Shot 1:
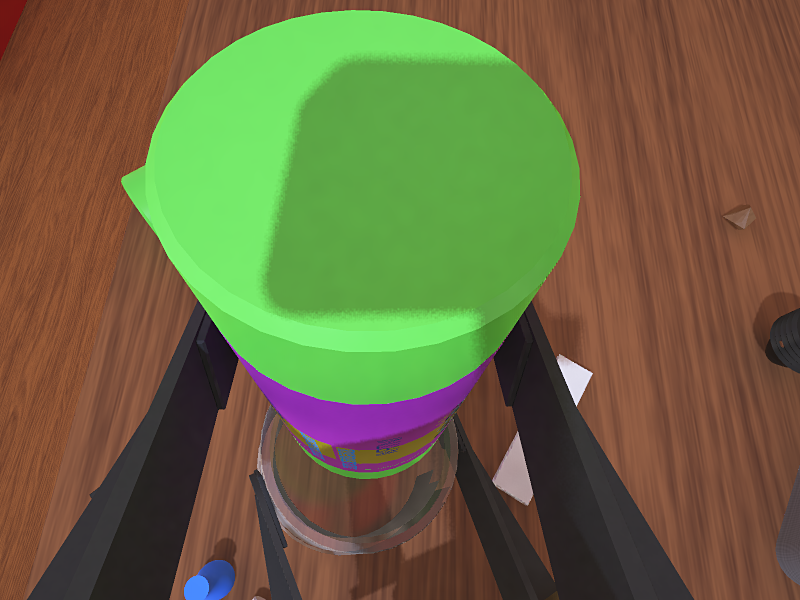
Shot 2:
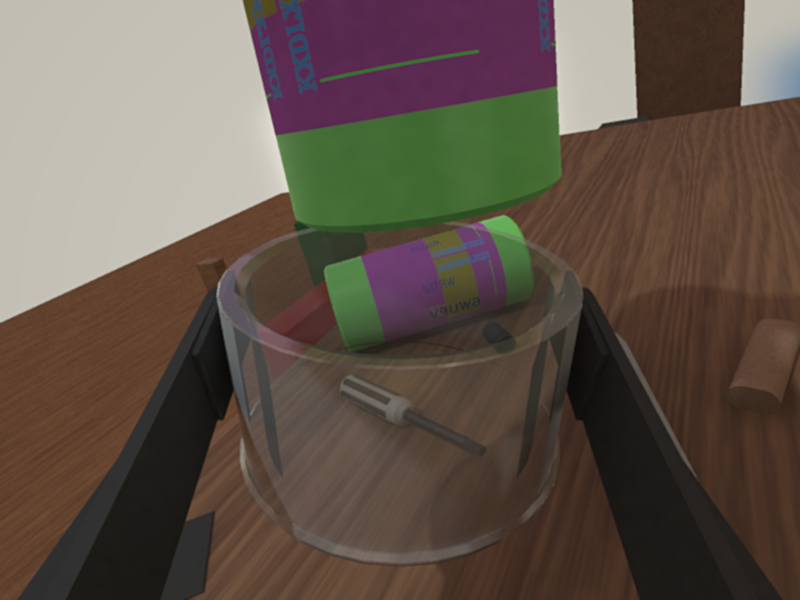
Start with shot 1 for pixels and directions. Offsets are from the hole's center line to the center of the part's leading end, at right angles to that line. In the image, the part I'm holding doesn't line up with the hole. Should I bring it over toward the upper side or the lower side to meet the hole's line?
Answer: lower

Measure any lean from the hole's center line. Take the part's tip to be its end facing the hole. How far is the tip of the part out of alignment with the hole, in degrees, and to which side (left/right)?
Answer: 11 degrees, right

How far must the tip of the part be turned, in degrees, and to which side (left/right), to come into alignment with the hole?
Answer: 11 degrees, left

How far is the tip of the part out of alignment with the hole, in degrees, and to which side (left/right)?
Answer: 11 degrees, right

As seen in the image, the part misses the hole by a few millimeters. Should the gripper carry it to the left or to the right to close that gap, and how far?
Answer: To the right, 1 mm
